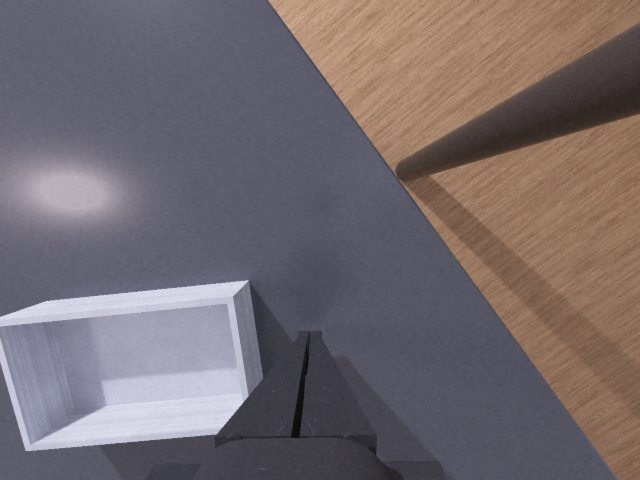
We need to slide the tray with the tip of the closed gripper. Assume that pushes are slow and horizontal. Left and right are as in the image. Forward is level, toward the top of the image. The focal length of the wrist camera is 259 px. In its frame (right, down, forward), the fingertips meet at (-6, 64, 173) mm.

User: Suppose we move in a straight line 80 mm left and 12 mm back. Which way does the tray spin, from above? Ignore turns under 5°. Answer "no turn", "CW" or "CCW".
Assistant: no turn

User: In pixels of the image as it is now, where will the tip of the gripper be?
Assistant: (192, 353)

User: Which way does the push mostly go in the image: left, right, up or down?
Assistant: left

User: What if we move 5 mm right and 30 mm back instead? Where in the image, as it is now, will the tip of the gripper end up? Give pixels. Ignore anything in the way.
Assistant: (318, 377)
